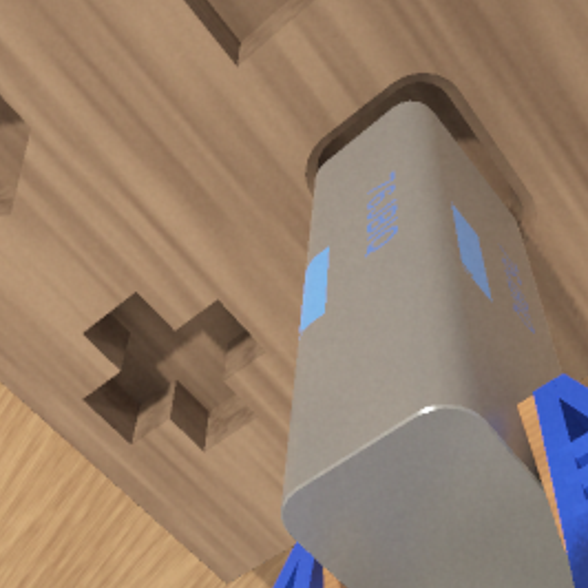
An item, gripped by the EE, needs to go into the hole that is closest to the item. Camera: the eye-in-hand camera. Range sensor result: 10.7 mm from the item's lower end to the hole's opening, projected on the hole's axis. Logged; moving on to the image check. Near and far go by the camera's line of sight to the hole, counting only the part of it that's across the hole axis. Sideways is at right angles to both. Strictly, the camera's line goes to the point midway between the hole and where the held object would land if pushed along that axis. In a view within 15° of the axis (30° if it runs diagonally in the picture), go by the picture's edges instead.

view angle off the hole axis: 23 degrees
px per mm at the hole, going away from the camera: 5.3
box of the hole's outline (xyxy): [302, 69, 538, 307]
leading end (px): (416, 207)
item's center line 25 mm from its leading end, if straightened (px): (434, 275)
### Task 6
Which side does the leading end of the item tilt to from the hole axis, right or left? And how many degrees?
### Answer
3 degrees right
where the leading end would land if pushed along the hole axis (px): (410, 183)
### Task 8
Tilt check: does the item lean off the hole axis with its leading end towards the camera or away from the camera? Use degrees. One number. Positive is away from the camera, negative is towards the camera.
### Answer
1
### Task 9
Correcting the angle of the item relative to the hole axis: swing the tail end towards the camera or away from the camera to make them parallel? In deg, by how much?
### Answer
1 degree away
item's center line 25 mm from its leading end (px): (424, 275)
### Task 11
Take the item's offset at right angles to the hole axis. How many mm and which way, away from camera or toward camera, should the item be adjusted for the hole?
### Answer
3.2 mm away from the camera.
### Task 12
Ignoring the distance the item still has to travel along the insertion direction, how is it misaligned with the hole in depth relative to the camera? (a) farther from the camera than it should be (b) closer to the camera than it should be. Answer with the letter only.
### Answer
b
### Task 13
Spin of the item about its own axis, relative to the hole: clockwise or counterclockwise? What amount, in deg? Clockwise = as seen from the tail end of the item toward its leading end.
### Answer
2 degrees counterclockwise
